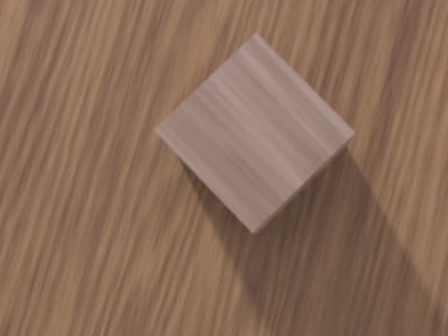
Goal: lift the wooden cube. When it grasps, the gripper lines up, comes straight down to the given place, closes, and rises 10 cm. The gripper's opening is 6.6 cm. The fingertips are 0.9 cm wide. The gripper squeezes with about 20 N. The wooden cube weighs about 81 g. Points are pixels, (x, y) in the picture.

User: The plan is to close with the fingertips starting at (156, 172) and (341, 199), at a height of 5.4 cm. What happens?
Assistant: The fingers miss it, and close on air.
